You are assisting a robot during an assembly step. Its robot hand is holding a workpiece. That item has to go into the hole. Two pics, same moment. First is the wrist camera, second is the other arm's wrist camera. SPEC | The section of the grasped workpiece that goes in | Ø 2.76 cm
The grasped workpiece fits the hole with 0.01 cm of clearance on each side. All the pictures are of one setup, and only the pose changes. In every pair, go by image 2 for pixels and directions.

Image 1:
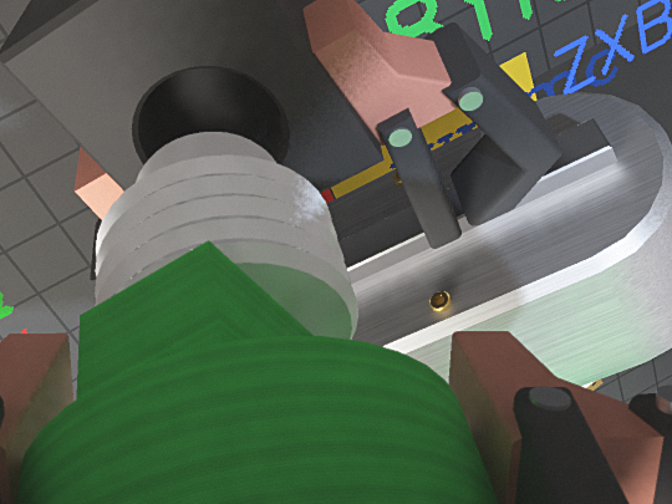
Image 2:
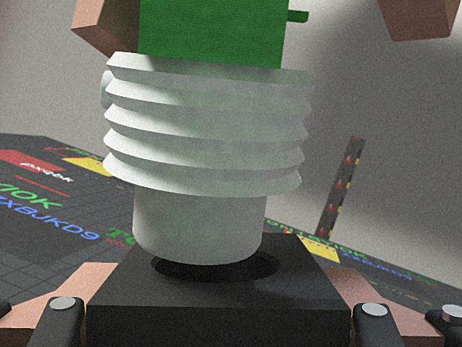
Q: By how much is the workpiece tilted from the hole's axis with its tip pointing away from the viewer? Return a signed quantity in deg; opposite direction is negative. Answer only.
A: 8.7
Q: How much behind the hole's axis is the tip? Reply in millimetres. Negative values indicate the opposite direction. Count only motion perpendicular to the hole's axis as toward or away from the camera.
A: -5.6
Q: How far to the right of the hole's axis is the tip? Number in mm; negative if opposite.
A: -4.3
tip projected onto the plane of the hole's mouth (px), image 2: (196, 268)
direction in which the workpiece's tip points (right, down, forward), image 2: [-0.10, 0.96, 0.25]

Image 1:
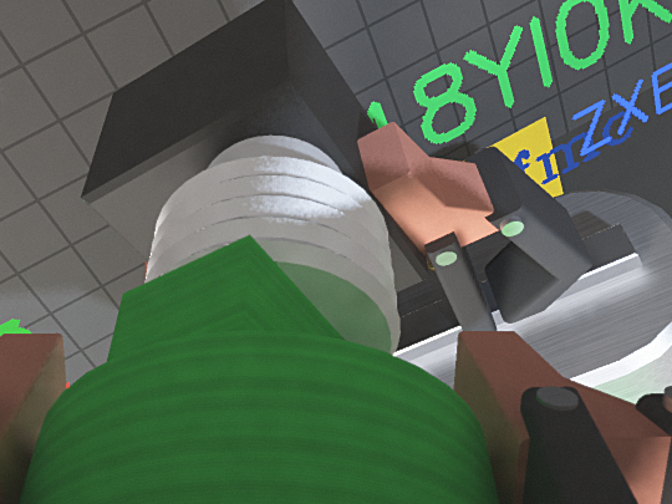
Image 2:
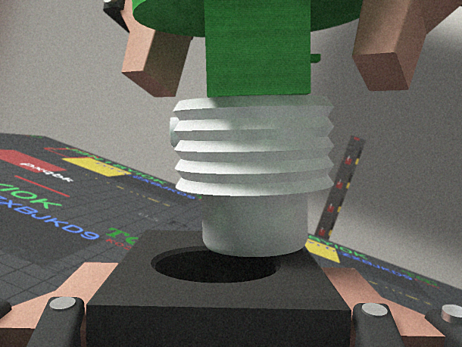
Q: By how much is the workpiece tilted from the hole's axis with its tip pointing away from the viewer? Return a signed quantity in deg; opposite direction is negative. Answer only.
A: 0.9
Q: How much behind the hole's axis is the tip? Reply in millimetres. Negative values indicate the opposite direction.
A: 16.0
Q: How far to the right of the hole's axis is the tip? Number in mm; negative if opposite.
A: 9.5
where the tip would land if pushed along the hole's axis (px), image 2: (254, 245)
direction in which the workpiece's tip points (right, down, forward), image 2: [0.03, 0.99, 0.12]

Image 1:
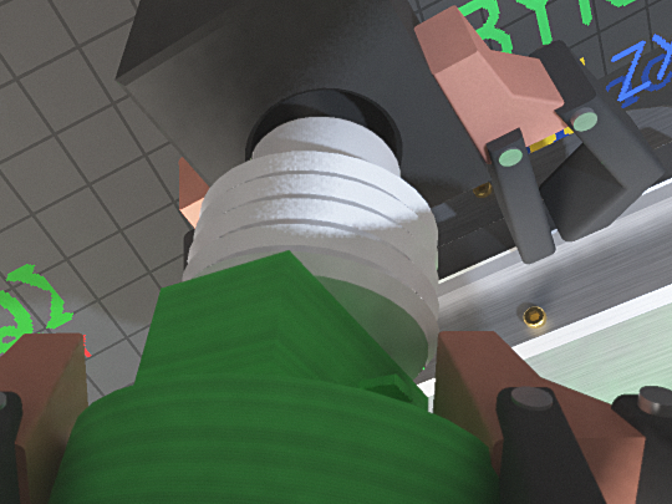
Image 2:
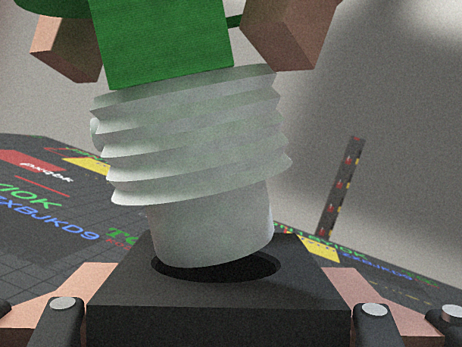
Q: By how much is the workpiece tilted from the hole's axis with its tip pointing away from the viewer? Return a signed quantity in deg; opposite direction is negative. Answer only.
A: 4.3
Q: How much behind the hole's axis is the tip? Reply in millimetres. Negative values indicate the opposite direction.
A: 0.1
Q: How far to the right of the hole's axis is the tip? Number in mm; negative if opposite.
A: 0.0
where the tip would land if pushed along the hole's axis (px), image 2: (215, 261)
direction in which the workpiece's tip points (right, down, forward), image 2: [0.19, 0.96, 0.18]

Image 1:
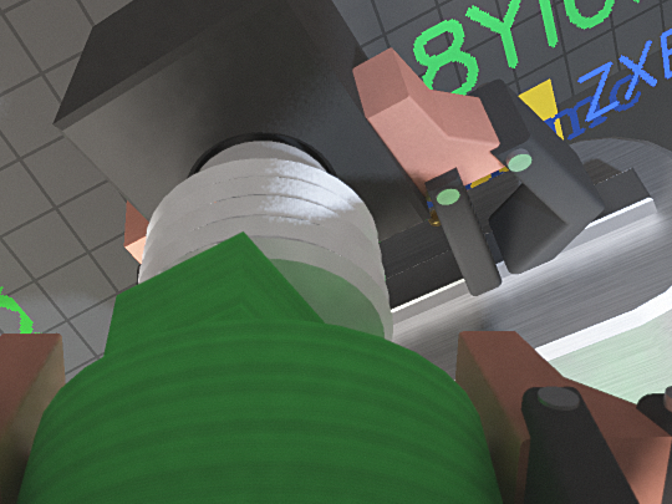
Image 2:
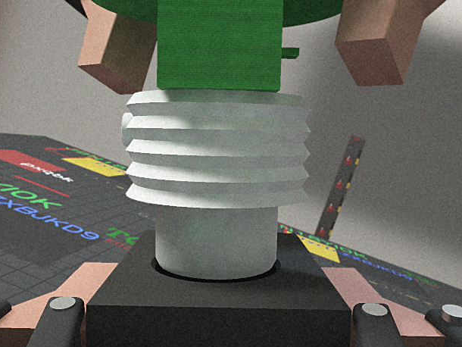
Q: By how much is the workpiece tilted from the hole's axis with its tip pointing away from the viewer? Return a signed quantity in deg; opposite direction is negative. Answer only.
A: 0.0
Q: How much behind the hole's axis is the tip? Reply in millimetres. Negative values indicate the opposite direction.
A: 0.0
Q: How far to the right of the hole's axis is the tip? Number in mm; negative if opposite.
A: 0.0
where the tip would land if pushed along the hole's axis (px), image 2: (216, 261)
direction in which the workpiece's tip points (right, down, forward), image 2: [-0.02, 0.99, 0.10]

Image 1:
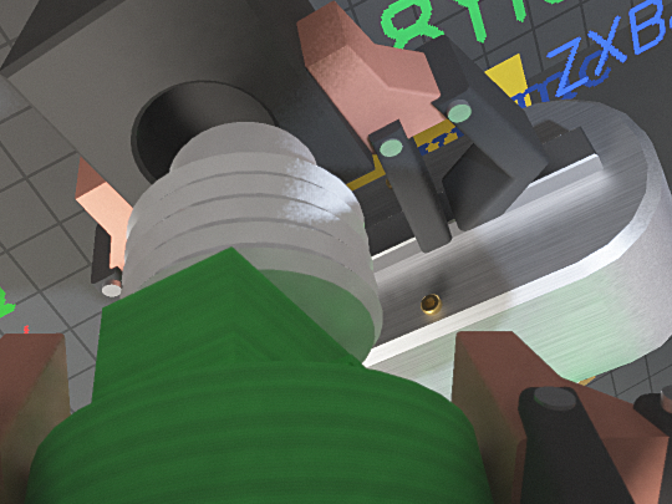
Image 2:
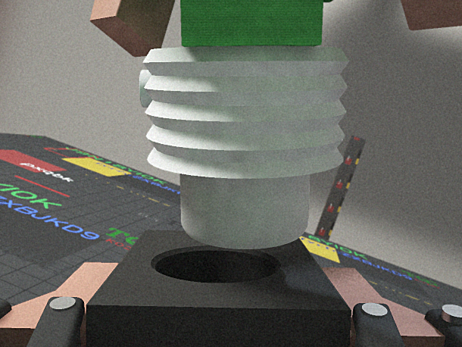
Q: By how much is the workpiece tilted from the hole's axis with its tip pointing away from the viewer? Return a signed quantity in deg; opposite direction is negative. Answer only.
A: 8.0
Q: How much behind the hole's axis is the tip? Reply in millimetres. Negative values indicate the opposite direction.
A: -3.9
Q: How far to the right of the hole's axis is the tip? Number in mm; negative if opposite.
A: 6.2
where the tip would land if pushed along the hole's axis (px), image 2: (243, 267)
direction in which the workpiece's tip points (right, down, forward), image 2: [0.01, 0.97, 0.24]
